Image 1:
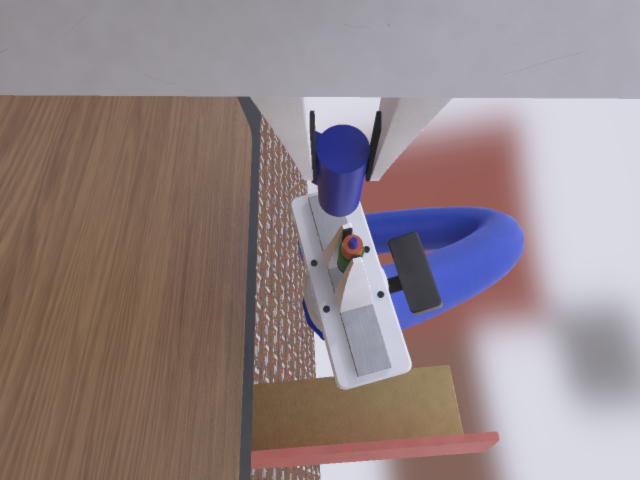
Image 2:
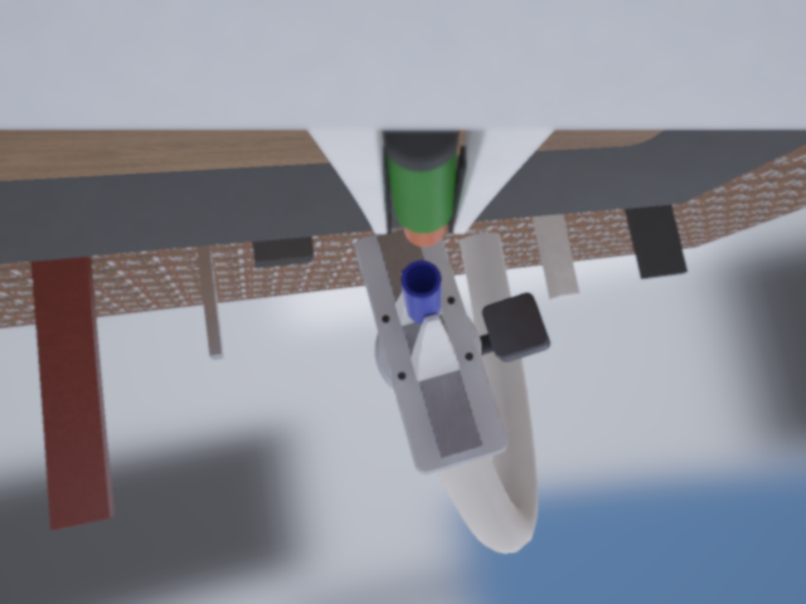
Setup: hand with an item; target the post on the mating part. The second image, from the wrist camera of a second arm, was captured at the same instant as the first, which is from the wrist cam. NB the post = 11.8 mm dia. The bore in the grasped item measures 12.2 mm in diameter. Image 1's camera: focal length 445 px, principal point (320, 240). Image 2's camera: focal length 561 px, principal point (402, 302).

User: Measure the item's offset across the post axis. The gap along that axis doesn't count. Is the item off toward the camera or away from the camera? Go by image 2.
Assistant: away from the camera
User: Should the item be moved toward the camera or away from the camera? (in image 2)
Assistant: toward the camera
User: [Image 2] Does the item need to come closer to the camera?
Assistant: Yes.
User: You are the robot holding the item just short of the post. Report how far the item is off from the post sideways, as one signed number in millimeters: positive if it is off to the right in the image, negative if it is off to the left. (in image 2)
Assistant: -1.8 mm
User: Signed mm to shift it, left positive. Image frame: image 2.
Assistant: -1.8 mm
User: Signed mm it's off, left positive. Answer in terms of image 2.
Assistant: 1.8 mm
